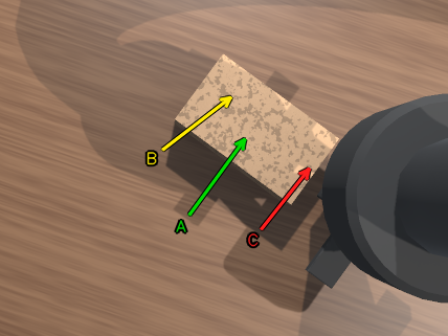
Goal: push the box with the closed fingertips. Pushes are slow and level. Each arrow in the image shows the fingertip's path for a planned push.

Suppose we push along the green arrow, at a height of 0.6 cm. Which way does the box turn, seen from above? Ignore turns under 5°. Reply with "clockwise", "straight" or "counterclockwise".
straight
